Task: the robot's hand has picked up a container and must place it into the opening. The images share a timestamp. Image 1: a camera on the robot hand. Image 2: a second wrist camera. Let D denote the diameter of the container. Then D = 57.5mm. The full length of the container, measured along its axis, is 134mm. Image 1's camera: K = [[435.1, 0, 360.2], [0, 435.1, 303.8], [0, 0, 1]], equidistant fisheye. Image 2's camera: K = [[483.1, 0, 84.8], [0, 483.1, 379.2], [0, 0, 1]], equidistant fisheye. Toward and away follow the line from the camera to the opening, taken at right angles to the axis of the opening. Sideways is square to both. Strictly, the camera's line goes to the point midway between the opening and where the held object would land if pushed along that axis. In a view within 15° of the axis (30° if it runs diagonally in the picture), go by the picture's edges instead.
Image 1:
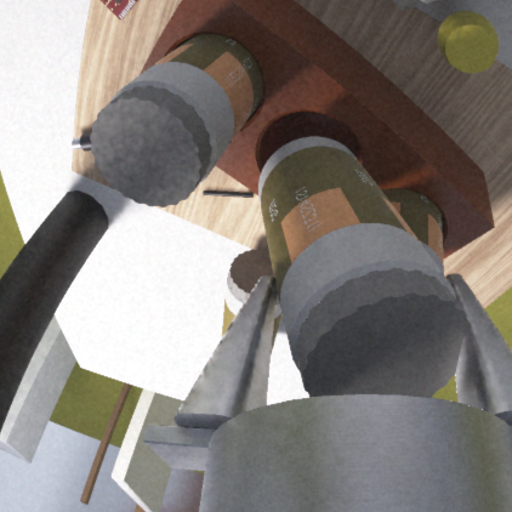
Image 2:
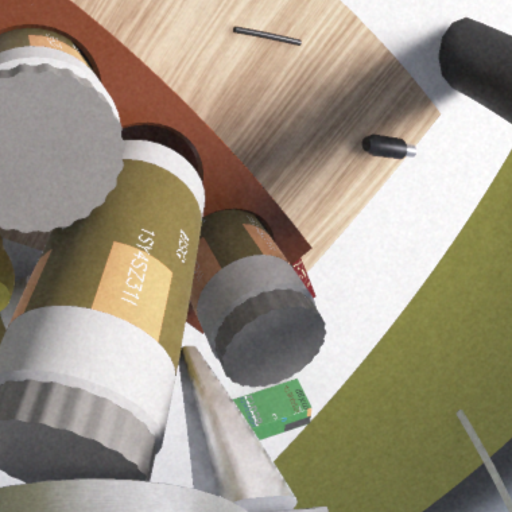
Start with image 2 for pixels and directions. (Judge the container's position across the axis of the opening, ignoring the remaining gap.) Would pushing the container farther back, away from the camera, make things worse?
No
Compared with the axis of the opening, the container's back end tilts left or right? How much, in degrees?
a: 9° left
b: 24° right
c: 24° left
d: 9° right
c
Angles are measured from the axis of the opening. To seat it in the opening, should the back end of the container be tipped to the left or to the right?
right
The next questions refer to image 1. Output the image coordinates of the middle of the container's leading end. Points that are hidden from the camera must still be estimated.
x=310, y=185
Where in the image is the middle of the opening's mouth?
x=309, y=159
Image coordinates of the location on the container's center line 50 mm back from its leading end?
x=330, y=229
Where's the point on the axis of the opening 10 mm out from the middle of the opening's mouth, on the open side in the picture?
x=305, y=168
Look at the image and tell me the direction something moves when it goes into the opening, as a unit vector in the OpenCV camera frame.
[0.11, -0.76, 0.65]
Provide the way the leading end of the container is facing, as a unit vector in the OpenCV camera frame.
[-0.27, -0.62, 0.74]
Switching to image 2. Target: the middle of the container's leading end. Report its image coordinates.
x=141, y=192
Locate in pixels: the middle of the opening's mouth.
x=141, y=182
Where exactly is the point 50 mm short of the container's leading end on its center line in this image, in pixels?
x=119, y=265
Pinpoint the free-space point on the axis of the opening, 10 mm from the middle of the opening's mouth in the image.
x=146, y=191
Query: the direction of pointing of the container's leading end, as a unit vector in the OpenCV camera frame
[0.25, -0.82, 0.51]
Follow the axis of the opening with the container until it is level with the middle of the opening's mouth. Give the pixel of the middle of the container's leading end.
x=132, y=174
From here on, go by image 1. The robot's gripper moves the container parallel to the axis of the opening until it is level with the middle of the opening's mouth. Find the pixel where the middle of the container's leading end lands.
x=317, y=166
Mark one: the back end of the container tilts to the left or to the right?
right
